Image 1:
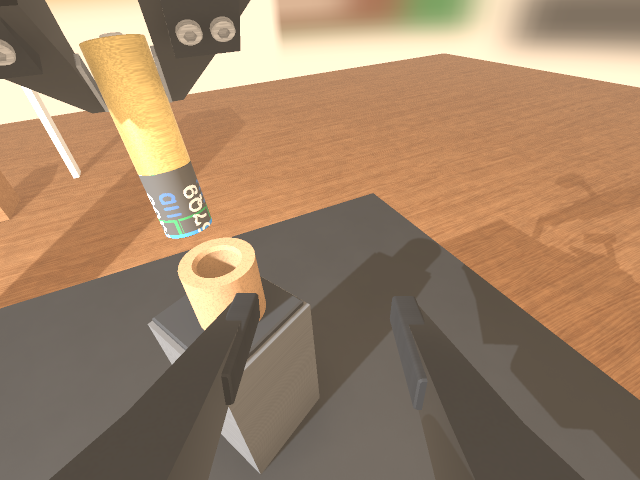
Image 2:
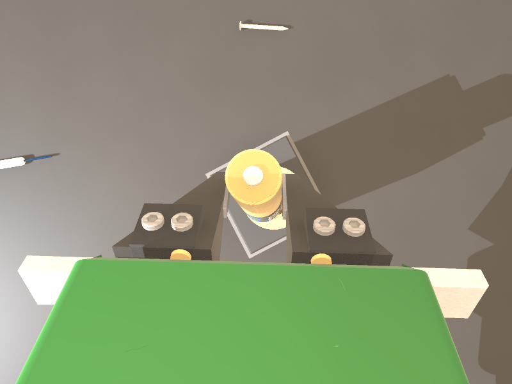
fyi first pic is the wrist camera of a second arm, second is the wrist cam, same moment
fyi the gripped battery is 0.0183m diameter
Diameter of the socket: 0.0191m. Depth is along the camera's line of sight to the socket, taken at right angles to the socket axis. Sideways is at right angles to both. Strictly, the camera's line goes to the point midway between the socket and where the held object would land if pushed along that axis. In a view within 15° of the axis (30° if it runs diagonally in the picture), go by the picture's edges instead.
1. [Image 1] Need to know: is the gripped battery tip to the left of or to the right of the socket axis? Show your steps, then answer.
Leading end at (189, 227), socket at (217, 260)
Gap along the axis ≈ 22.2 mm
Pushed straight in, it lands at (204, 268)
Its miss has a component of 14.3 px to the left
Scale that way ≈ 2.36 px/mm
Offset = 14.3 / 2.36 = 6.1 mm
Answer: Left
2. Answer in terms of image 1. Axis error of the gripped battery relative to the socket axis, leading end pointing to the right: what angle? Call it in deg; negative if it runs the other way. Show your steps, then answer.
Leading end at (189, 227)
50 mm back along its center line: (134, 92)
If it were straight, that would be at (141, 95)
The difference has a component of 6.6 px to the left
At about 3.46 px/mm, that's 6.6 / 3.46 = 1.9 mm
Its tail end leans asin(1.9 / 50) = 2° that way, so its leading end points to the right
Answer: +2
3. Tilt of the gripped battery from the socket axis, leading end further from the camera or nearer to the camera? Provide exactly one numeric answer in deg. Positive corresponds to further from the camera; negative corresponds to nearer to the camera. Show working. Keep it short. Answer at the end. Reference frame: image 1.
If it were straight, the gripped battery would be seen about 58° from end-on
It's seen about 68° from end-on
Its tail end leans 68 - 58 = 10° further from the camera, so its leading end points nearer to the camera
Answer: -10
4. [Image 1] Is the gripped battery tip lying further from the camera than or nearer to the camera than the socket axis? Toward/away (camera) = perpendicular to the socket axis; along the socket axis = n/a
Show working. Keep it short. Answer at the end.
Leading end at (189, 227), socket at (217, 260)
Gap along the axis ≈ 22.2 mm
Pushed straight in, it lands at (204, 268)
Its miss has a component of 3.1 px nearer to the camera
Scale that way ≈ 1.39 px/mm
Offset = 3.1 / 1.39 = 2.2 mm
Answer: Nearer
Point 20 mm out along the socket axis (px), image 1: (205, 224)
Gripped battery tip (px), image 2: (262, 203)
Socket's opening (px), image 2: (273, 197)
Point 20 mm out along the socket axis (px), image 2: (274, 198)
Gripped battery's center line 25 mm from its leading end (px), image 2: (259, 195)
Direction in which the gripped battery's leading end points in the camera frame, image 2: [0.06, 0.16, 0.98]
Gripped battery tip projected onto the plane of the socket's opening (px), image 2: (262, 202)
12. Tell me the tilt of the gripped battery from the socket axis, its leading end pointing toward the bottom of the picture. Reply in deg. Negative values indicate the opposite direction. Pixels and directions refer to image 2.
+10
